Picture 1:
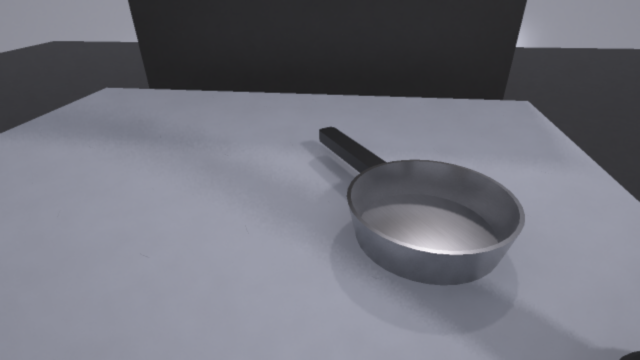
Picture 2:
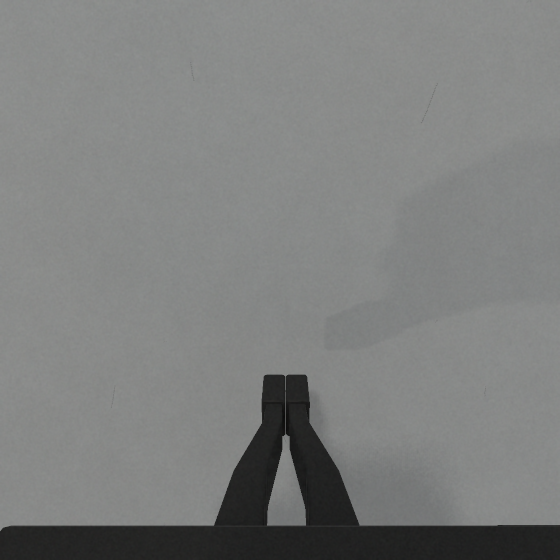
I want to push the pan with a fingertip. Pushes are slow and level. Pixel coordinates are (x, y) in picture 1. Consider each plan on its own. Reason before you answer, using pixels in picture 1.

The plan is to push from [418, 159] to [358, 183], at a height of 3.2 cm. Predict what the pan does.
Center of mass: [419, 215]
Looking along the push, its line passes 5.0 cm right of the center of mass.
Pushing on the right turns it counterclockwise.
Answer: It slides, and turns counterclockwise by about 30° (seen from above).

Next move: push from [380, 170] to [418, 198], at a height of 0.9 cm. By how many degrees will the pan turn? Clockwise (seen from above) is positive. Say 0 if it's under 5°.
Center of mass: [419, 215]
Looking along the push, its line passes 2.1 cm left of the center of mass.
Pushing on the left turns it clockwise.
Answer: 9

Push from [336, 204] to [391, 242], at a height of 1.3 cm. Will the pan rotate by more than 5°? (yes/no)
Center of mass: [419, 215]
Looking along the push, its line passes 4.7 cm right of the center of mass.
Pushing on the right turns it counterclockwise.
Answer: yes

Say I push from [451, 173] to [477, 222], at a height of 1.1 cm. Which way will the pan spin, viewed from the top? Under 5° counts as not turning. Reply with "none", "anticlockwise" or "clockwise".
Center of mass: [419, 215]
Looking along the push, its line passes 4.9 cm left of the center of mass.
Pushing on the left turns it clockwise.
Answer: clockwise

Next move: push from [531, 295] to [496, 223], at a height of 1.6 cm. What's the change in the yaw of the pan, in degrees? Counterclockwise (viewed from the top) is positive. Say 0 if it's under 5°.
Center of mass: [419, 215]
Looking along the push, its line passes 6.1 cm right of the center of mass.
Pushing on the right turns it counterclockwise.
Answer: 25
